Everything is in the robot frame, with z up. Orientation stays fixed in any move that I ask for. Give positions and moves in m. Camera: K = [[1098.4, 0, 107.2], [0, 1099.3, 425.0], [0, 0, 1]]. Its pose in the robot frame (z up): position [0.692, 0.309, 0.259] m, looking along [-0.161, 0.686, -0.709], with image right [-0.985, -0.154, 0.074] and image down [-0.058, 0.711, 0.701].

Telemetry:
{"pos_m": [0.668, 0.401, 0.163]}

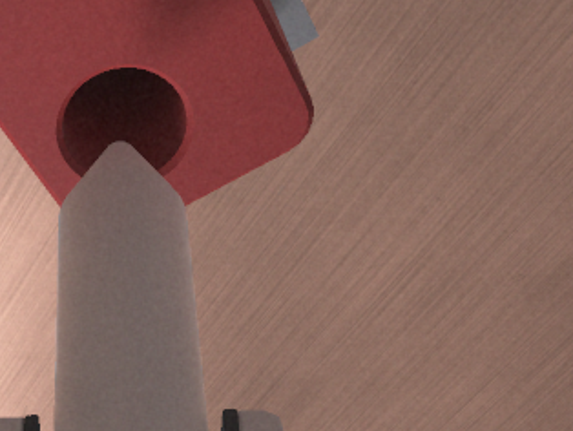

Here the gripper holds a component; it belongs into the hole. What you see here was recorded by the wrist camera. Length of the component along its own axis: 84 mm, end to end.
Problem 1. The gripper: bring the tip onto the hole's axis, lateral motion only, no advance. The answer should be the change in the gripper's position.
[-0.002, 0.003, 0.000]
